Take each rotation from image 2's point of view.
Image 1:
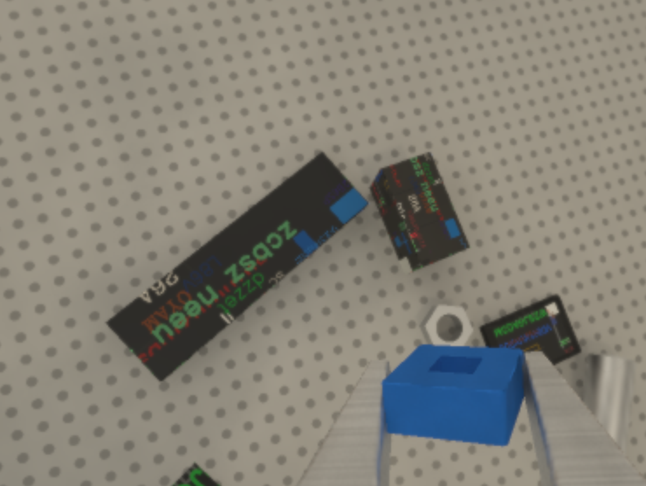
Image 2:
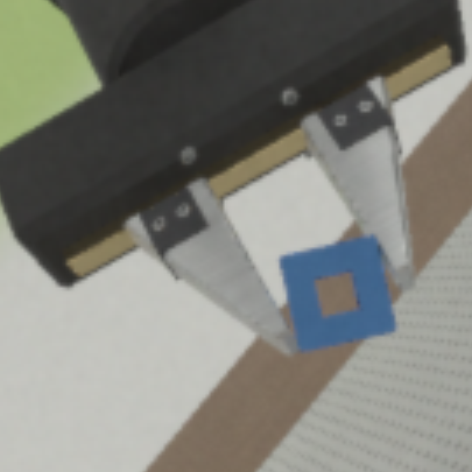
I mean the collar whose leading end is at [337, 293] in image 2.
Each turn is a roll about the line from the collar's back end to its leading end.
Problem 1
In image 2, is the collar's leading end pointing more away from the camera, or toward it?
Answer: Toward

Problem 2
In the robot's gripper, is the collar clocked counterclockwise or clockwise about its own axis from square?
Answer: Clockwise
